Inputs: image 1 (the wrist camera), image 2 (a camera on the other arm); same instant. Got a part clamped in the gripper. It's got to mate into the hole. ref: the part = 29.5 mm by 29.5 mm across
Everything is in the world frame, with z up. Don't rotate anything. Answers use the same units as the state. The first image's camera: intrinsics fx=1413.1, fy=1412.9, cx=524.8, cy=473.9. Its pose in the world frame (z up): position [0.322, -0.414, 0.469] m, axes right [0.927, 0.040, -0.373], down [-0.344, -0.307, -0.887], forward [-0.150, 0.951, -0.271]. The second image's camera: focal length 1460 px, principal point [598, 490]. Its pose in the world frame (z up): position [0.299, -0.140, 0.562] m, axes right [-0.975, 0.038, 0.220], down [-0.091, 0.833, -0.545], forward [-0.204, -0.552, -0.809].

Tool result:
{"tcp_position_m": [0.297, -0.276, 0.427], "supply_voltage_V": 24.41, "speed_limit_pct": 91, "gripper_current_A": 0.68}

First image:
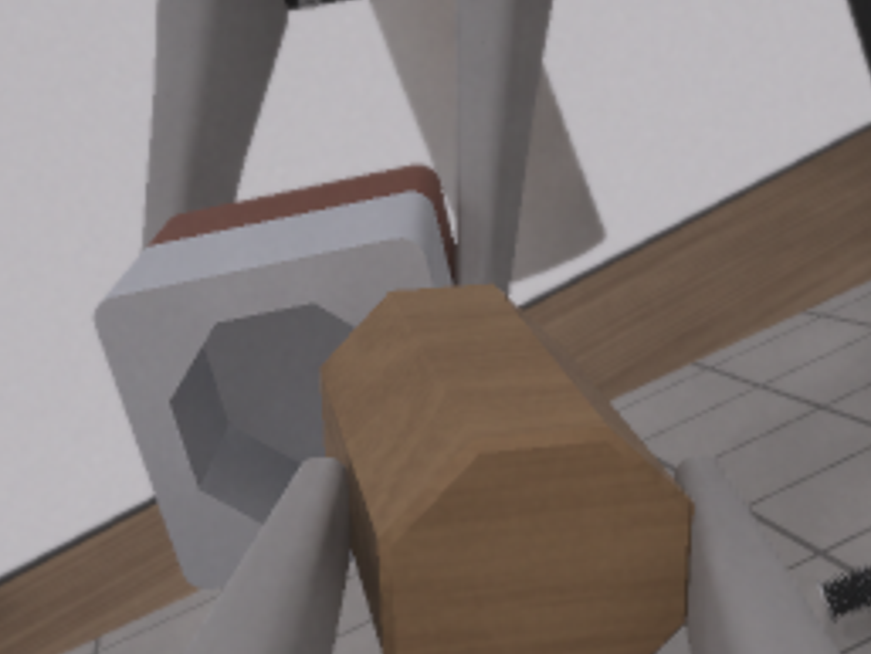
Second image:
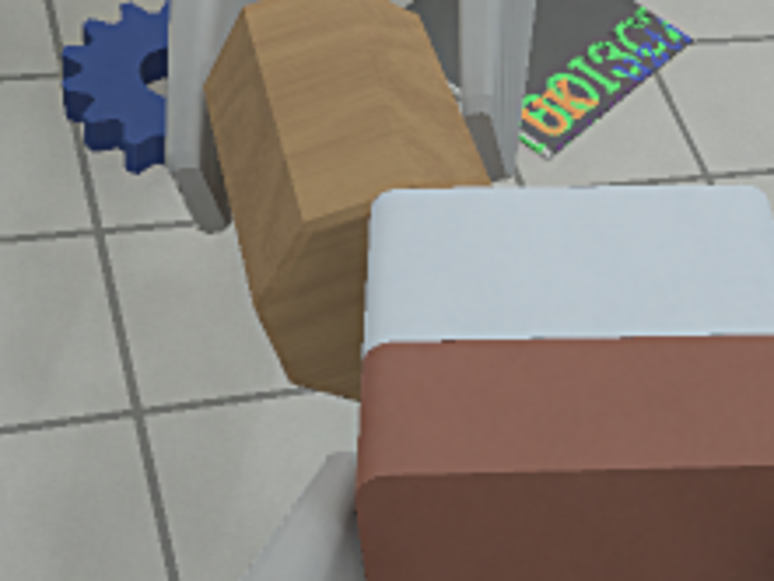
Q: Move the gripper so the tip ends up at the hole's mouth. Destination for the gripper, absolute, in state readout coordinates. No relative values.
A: [0.278, -0.272, 0.430]
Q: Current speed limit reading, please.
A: 91%
